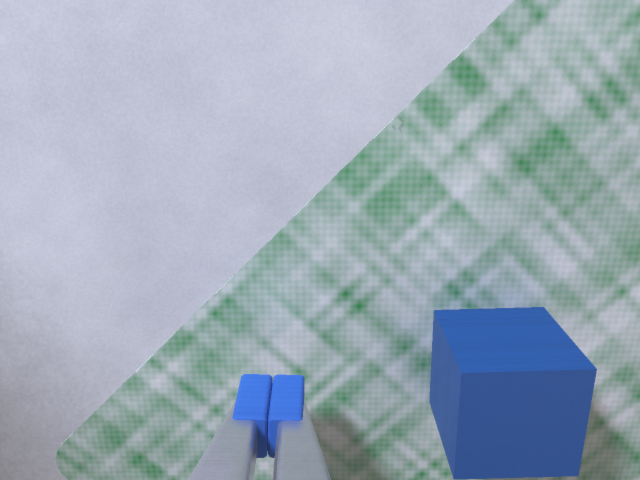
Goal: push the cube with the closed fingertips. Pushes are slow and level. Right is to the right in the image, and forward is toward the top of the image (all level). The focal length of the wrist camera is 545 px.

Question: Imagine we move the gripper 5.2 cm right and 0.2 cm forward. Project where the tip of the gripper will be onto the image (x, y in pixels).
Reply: (456, 385)

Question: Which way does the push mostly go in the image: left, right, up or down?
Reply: right

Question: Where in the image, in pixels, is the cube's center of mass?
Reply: (501, 387)

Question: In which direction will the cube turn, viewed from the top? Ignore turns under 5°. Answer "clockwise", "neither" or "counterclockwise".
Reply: neither
